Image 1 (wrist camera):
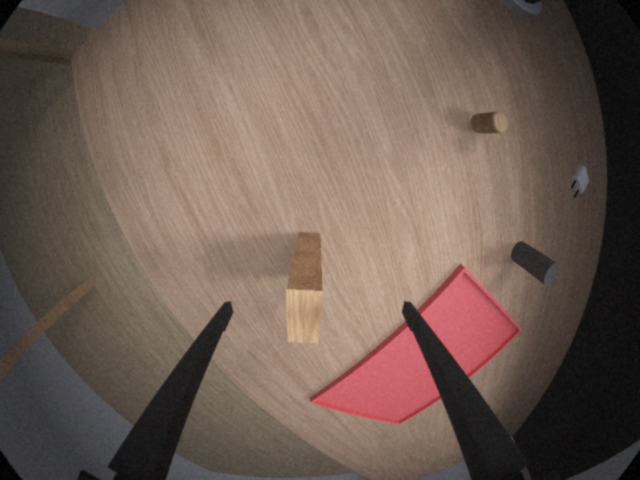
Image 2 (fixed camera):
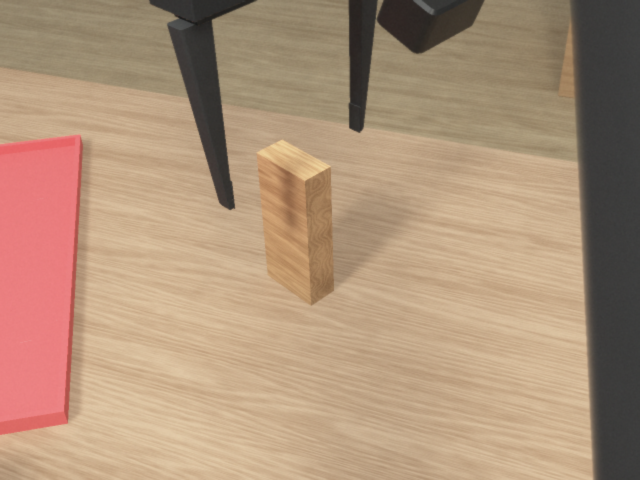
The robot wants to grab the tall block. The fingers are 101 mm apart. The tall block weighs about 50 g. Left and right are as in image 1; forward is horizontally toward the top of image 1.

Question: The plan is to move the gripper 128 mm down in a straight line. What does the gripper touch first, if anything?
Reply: The table
